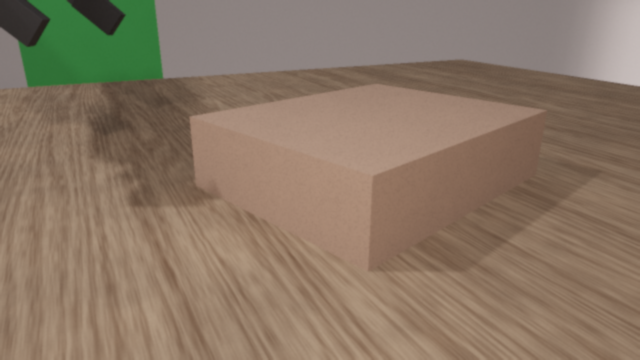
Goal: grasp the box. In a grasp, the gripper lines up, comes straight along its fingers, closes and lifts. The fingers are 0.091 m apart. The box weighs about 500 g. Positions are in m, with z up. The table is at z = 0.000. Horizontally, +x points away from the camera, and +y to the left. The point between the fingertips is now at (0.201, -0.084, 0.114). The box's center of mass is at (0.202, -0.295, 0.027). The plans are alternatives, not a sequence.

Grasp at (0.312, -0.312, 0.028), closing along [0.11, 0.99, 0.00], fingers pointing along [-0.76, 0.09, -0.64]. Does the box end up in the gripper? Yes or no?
No

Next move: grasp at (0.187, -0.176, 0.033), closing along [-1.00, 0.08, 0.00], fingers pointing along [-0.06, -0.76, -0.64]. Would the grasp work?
No

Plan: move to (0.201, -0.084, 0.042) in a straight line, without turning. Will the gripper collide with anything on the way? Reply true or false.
false

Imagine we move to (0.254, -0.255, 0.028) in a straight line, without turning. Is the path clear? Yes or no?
No
